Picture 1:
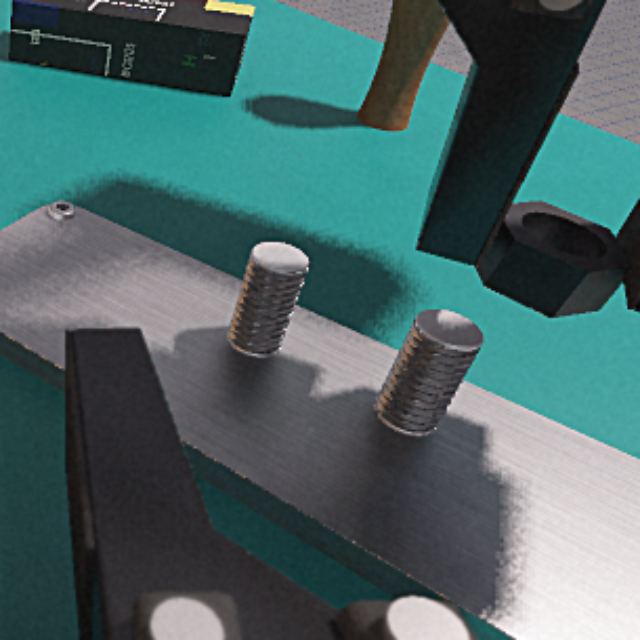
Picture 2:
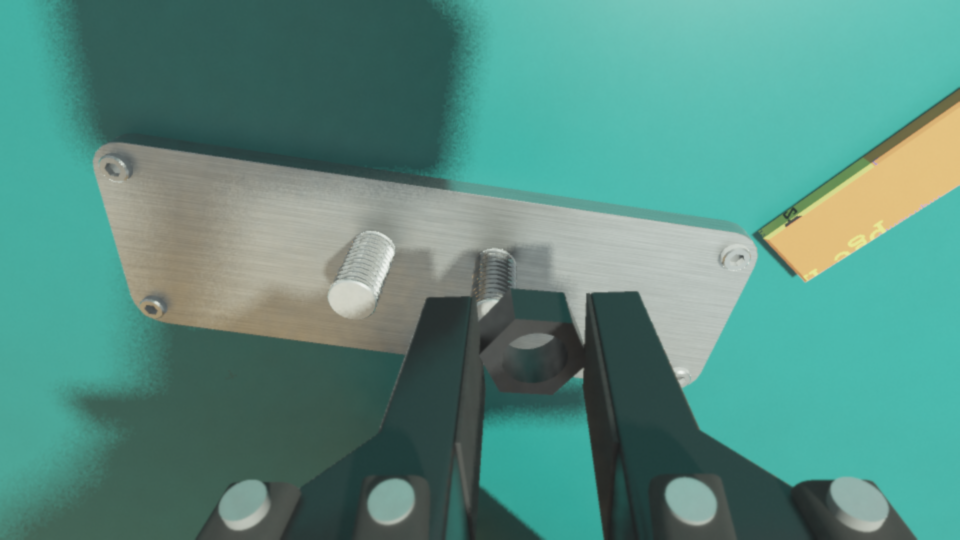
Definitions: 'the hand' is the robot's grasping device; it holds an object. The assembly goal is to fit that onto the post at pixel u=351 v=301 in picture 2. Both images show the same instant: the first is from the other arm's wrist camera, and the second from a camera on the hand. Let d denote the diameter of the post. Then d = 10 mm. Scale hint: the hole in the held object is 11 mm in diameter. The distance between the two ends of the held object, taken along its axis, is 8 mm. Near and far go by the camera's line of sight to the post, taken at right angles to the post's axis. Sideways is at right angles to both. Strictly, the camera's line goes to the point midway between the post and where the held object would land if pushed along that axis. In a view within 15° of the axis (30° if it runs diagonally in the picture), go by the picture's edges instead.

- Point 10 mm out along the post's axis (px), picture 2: (337, 335)
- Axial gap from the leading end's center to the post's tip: 8.4 mm
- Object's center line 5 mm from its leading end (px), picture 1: (548, 253)
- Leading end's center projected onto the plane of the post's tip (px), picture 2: (527, 297)
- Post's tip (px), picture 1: (280, 256)
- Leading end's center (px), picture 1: (529, 280)

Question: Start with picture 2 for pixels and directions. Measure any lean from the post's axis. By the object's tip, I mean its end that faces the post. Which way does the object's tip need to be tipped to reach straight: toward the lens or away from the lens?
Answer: Toward the lens, by 2°.

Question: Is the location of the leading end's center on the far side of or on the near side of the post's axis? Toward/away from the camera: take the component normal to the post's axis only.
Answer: Near side

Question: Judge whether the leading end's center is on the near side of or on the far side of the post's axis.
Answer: Near side

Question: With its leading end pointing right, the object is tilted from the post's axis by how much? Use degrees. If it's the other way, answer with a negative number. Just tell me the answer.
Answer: -6

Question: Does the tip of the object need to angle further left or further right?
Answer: Further right
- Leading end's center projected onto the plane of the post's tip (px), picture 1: (504, 324)
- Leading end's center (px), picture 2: (528, 325)
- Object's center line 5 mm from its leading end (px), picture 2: (532, 344)
